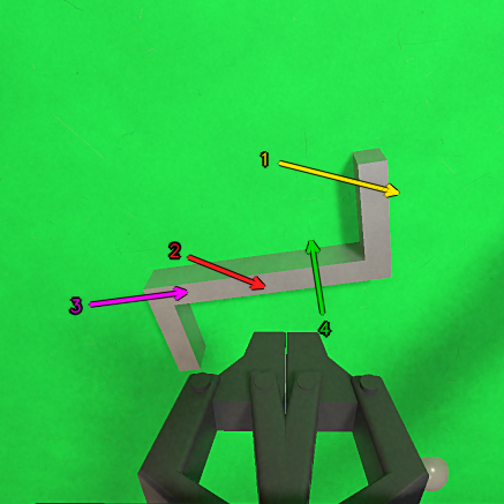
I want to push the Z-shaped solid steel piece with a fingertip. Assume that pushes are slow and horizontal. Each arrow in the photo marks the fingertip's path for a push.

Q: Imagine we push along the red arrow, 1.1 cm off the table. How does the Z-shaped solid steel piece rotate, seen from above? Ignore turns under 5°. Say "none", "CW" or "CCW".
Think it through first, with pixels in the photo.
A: The push goes from (189, 257) to (262, 286).
In the photo, it goes mostly right.
The center of mass is at (267, 273).
The push's line passes below the center of mass.
Pushing right, below the center of mass, turns it counterclockwise.
Answer: CCW
